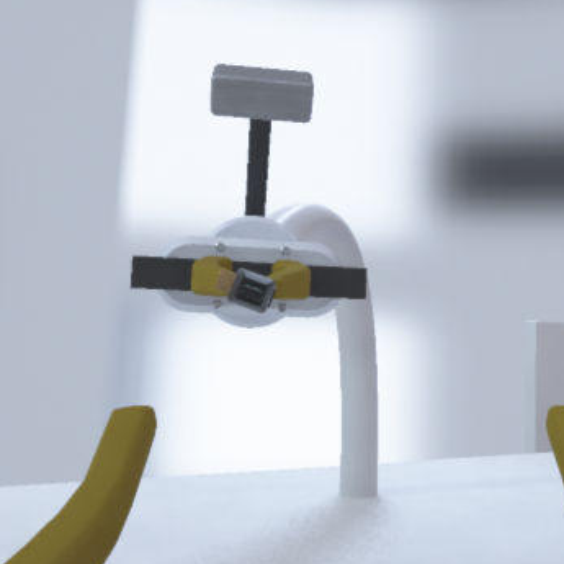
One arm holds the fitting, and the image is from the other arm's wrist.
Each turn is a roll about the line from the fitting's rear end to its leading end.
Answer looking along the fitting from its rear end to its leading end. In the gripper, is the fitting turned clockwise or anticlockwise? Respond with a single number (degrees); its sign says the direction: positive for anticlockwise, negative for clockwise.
17

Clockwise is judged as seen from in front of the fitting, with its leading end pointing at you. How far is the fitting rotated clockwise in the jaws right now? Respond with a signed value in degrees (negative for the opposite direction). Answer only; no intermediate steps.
17

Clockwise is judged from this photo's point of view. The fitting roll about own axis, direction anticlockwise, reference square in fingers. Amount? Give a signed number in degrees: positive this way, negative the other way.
-17
